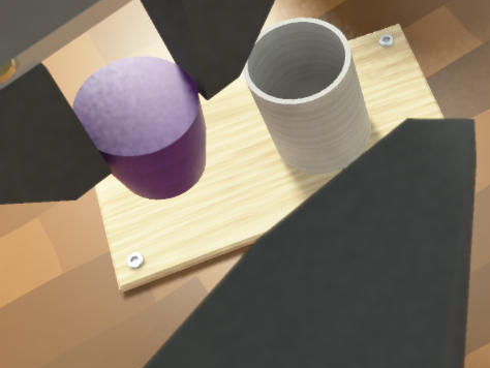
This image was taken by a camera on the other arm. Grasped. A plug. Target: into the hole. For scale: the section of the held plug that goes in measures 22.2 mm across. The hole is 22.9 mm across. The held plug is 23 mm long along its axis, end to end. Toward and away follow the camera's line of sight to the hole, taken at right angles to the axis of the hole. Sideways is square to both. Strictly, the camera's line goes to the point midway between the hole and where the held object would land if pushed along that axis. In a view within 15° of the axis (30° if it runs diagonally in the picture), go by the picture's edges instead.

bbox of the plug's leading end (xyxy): [119, 128, 206, 199]
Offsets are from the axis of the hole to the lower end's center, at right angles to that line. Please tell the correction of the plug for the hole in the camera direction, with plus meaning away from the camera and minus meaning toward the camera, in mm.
+12.8 mm
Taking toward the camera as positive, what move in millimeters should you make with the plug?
-12.8 mm
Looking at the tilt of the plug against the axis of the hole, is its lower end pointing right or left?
left
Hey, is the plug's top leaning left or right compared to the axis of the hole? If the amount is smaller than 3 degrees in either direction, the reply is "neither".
right
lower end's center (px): [163, 163]
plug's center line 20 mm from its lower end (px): [140, 113]
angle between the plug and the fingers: 4 degrees
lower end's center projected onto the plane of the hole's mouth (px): [165, 166]
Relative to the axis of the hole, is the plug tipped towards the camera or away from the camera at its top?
towards
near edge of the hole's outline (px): [316, 93]
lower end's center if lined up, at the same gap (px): [295, 56]
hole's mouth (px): [296, 59]
